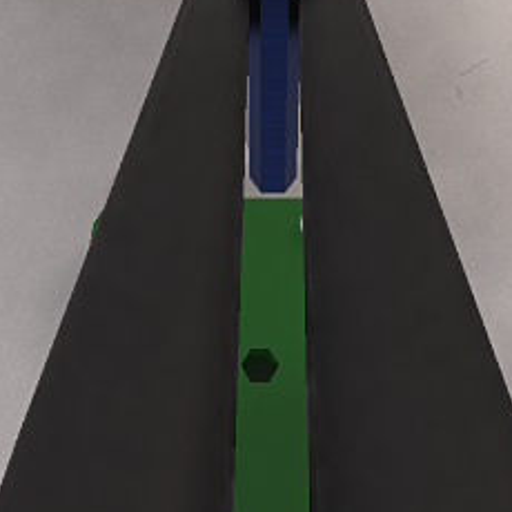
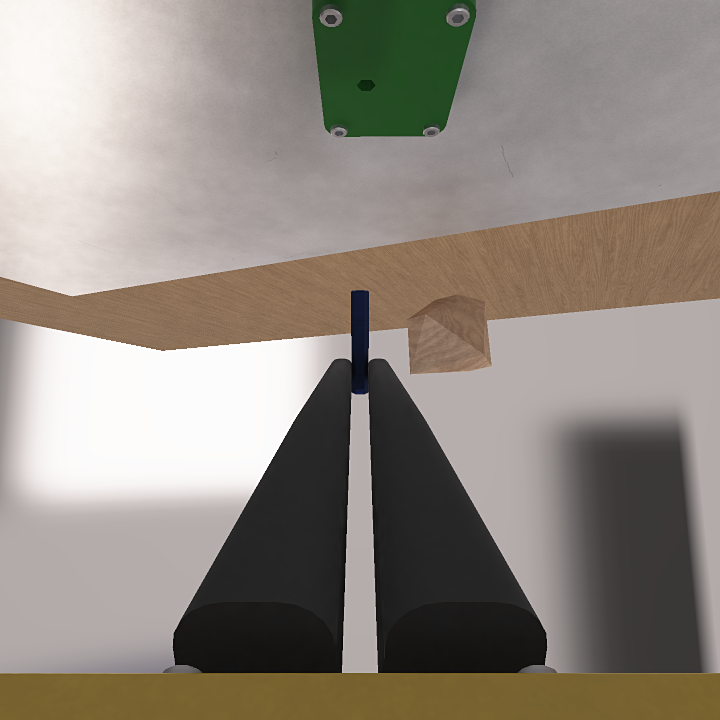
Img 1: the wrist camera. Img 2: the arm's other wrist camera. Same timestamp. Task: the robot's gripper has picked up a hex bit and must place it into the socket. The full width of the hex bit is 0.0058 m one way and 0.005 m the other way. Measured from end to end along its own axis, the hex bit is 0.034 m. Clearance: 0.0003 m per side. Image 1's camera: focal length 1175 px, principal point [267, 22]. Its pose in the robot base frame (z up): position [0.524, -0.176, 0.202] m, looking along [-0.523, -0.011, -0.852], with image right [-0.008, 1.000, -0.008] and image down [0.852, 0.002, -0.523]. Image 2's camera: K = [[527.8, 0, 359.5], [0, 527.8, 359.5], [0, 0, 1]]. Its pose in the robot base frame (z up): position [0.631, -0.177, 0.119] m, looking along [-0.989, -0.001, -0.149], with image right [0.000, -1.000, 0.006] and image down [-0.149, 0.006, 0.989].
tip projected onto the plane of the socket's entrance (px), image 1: [274, 348]
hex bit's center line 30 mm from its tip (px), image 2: [360, 381]
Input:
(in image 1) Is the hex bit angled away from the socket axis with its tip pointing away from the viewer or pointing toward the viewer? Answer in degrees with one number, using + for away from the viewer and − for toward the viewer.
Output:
-18
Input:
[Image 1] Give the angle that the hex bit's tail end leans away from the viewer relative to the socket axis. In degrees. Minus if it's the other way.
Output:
18
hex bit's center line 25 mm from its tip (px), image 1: [274, 20]
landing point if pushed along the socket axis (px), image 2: [358, 90]
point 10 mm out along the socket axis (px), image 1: [259, 348]
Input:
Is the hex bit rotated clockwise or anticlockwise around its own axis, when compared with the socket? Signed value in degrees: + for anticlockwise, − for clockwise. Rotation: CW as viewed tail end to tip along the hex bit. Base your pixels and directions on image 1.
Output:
0
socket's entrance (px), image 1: [259, 365]
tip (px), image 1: [273, 179]
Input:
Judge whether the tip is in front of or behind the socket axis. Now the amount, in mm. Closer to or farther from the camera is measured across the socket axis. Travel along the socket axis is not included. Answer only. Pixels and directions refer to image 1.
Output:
behind, 2.7 mm
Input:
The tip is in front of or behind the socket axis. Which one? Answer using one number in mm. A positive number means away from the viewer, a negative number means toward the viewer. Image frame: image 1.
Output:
2.7
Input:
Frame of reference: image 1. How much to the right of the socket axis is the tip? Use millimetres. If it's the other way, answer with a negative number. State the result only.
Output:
2.6
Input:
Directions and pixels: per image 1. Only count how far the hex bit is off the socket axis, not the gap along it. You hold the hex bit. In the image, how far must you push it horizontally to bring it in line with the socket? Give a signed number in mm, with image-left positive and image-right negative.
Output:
+2.6 mm
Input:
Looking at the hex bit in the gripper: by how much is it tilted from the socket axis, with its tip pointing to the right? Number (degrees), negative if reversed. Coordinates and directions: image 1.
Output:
-1
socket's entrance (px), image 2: [366, 85]
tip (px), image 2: [360, 290]
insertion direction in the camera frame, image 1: [0.01, 0.52, 0.85]
